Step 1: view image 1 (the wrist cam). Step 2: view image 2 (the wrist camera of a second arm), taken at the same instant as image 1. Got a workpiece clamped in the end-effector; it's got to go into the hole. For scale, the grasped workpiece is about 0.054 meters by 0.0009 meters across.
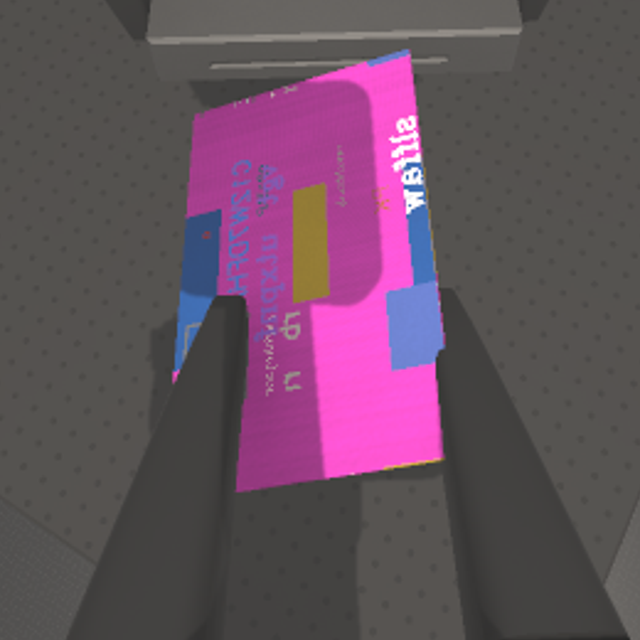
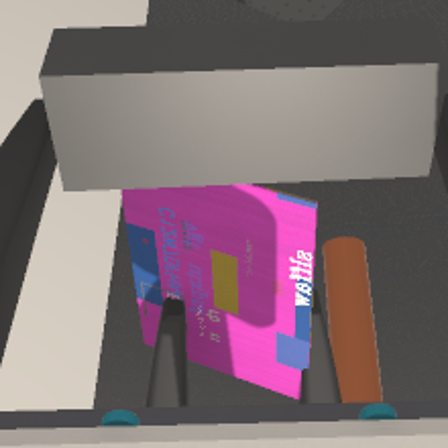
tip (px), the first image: (297, 83)
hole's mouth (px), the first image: (329, 61)
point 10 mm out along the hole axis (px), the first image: (330, 96)
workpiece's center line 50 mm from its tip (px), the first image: (300, 284)
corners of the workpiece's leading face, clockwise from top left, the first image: (199, 112), (402, 49), (404, 52), (201, 114)
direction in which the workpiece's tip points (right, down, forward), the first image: [-0.04, -0.80, 0.59]
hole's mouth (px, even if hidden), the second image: (241, 157)
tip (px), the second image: (211, 173)
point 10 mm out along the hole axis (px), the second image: (241, 184)
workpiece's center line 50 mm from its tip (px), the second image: (218, 298)
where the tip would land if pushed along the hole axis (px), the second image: (210, 157)
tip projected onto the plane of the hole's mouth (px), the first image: (297, 63)

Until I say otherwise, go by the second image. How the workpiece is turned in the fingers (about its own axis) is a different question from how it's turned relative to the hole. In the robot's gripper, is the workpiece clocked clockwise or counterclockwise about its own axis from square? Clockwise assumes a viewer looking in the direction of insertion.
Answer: counterclockwise

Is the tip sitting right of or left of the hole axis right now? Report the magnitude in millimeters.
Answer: left, 7.4 mm

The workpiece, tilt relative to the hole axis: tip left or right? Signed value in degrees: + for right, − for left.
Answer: -1

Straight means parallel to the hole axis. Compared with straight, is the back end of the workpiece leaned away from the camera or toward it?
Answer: Toward the camera

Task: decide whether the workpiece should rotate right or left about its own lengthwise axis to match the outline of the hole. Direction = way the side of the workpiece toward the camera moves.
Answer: right

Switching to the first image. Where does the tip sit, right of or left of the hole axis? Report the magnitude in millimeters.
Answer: left, 7.4 mm

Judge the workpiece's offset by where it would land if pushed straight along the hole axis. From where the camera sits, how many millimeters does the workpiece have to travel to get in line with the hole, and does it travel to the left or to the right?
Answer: 7.4 mm, to the right

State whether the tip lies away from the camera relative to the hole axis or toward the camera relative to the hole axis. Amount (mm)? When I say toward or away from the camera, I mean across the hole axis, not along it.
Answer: away, 0.6 mm
